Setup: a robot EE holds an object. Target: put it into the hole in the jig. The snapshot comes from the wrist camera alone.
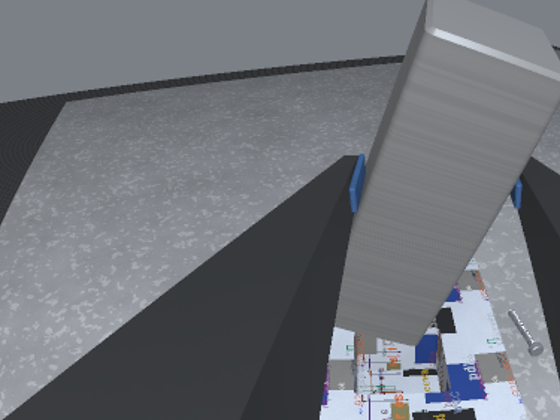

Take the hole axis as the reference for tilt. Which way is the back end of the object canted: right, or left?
It's canted right.
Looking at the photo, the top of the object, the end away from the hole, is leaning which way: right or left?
right
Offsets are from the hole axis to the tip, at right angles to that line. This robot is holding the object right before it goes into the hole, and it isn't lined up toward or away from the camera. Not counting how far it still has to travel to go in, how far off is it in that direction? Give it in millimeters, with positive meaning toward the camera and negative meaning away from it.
-5.0 mm
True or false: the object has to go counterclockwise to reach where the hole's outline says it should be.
True.
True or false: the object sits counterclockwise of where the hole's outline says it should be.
False.
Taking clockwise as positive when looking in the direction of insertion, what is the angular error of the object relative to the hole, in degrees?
6°
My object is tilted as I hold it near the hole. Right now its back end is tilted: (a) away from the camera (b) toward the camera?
b
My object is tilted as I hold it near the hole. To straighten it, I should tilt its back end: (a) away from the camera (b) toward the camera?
a
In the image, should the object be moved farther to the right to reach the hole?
Yes
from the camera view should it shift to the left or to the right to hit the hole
to the right
